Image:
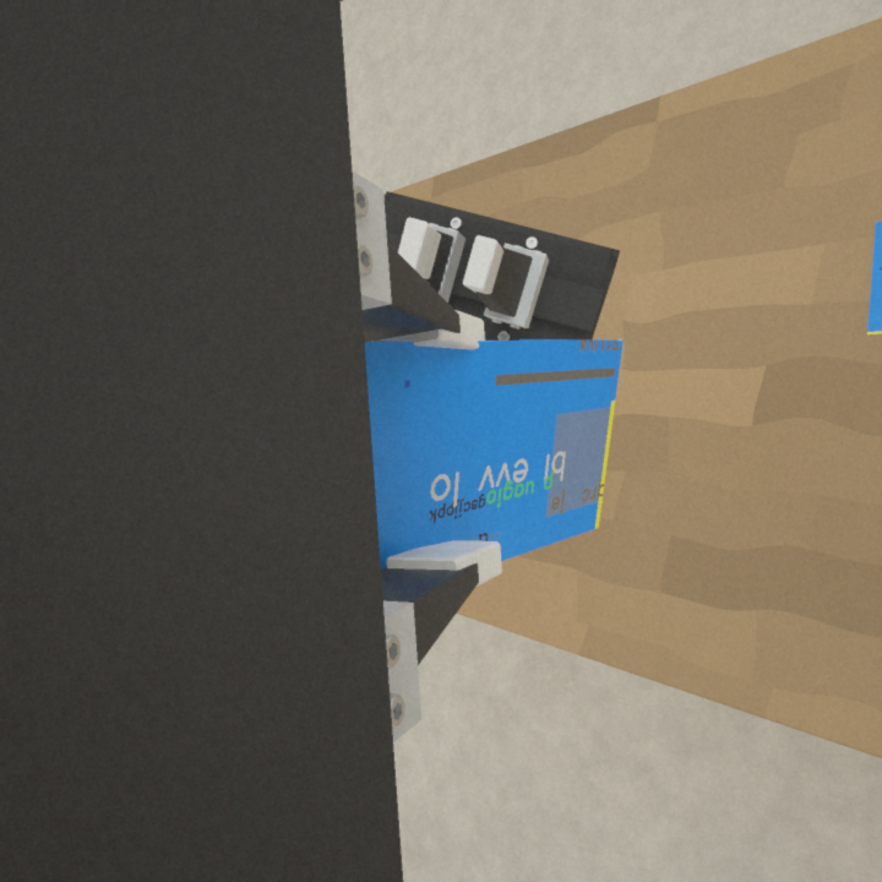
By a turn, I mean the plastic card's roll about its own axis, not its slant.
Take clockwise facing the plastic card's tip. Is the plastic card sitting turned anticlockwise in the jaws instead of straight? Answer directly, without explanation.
Yes
